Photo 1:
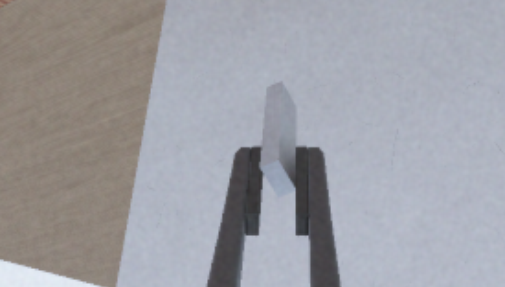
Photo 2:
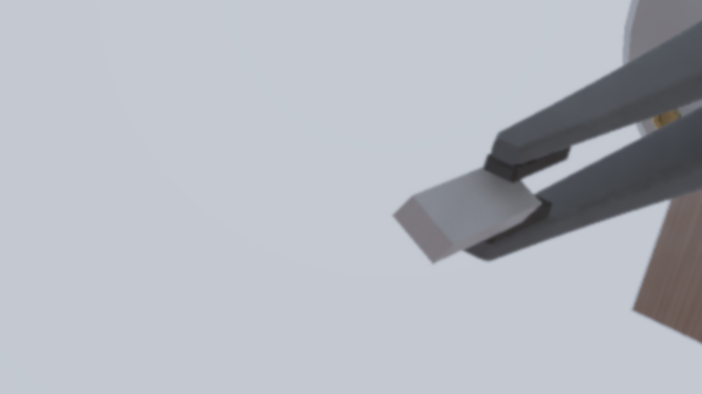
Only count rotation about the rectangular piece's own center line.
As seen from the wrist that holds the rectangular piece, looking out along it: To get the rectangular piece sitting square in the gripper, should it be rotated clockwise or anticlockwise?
Clockwise
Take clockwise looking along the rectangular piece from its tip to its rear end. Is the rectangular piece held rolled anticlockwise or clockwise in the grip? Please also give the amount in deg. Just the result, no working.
Clockwise, 26°
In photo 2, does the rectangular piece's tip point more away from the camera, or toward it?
Toward
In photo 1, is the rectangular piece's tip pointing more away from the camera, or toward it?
Away
